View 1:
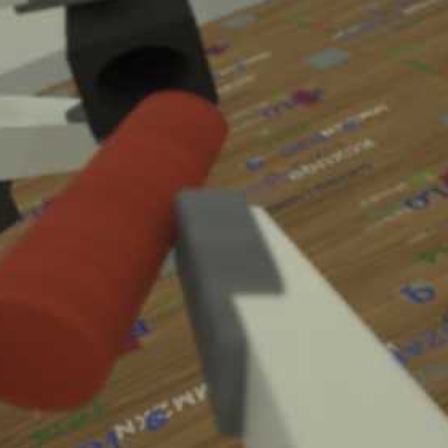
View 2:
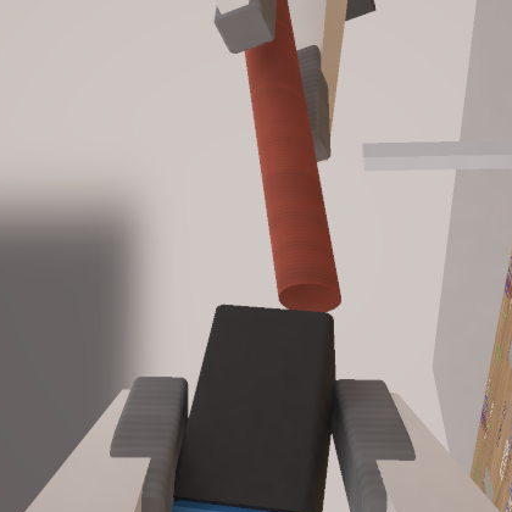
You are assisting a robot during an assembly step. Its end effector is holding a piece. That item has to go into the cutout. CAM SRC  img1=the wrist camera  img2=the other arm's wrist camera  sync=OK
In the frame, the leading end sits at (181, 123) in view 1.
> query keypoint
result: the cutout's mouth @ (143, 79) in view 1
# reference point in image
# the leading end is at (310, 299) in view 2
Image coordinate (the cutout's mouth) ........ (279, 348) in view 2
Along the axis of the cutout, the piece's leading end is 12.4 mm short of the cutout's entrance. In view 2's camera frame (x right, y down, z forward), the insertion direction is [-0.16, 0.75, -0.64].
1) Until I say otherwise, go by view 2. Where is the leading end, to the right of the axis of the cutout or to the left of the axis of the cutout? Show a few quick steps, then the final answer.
Leading end at (310, 299), cutout at (279, 348)
Gap along the axis ≈ 12.4 mm
Pushed straight in, it lands at (300, 364)
Its miss has a component of 23.2 px to the right
Scale that way ≈ 6.65 px/mm
Offset = 23.2 / 6.65 = 3.5 mm
Answer: right
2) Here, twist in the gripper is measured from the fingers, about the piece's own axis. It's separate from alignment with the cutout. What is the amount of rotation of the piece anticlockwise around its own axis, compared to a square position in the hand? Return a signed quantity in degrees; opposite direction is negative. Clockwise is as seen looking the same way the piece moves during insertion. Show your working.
Across its leading end, its midline runs from (286, 307) to (335, 291)
Square in the fingers, that would run from (284, 306) to (337, 292)
So it's rolled about 8° clockwise
Answer: -8
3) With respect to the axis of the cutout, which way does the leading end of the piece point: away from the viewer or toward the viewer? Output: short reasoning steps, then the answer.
Leading end at (310, 299)
50 mm back along its center line: (273, 64)
If it were straight, that would be at (339, 105)
The difference has a component of 39.8 px toward the viewer
At about 4.04 px/mm, that's 39.8 / 4.04 = 9.9 mm
Its rear end leans asin(9.9 / 50) = 11° that way, so its leading end points away from the viewer
Answer: away
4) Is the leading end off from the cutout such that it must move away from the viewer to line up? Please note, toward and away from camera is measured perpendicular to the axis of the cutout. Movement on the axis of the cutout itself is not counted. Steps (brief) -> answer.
View 2: leading end at (310, 299), cutout at (279, 348)
View 1: leading end at (181, 123), cutout at (143, 79)
Let g be the gap along the axis, d the offset away from view 2's camera, and s the offset to the right in view 2
s ≈ 3.5 mm
In view 2 it looks 8.7 mm out along the axis: 0.85 g - 0.53 d + 0.01 s = 8.7
In view 1 it looks 4.3 mm across the axis (right is positive): 0.97 d + 0.26 s = 4.3
Solving: g = 12.4 mm, d = 3.5 mm
Answer: no
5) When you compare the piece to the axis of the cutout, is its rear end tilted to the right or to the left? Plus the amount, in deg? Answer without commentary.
16° left
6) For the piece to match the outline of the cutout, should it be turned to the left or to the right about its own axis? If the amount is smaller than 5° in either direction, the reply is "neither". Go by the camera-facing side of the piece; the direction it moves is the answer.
right
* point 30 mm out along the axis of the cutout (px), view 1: (161, 173)
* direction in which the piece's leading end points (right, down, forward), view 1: [0.29, -0.16, 0.94]
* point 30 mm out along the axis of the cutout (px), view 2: (305, 204)
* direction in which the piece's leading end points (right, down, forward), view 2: [0.12, 0.88, -0.46]
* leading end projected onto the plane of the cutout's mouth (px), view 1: (172, 88)
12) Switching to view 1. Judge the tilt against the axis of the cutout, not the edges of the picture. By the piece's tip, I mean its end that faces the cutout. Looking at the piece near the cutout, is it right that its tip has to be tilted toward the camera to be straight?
Yes
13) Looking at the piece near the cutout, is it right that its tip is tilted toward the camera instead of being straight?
No
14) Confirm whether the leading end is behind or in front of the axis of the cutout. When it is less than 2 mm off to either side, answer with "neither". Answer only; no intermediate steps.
behind
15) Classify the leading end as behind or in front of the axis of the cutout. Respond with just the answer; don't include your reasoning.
behind
